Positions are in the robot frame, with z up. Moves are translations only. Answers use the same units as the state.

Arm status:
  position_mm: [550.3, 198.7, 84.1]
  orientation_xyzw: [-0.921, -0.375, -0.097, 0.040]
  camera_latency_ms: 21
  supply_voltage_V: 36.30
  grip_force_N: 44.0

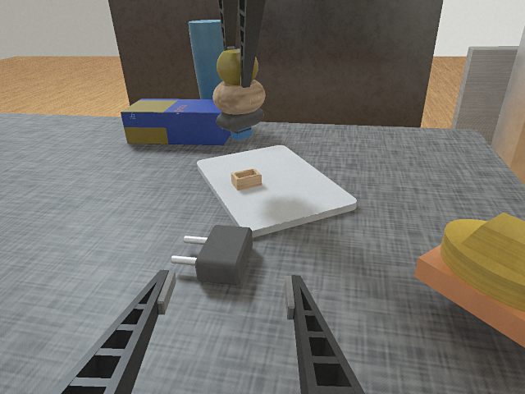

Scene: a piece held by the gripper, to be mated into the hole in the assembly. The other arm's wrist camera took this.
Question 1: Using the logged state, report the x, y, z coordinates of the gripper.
[550.3, 198.7, 84.1]
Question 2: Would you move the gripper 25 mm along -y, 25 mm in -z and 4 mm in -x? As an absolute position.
[546.3, 173.7, 59.1]
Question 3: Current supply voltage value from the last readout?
36.30 V
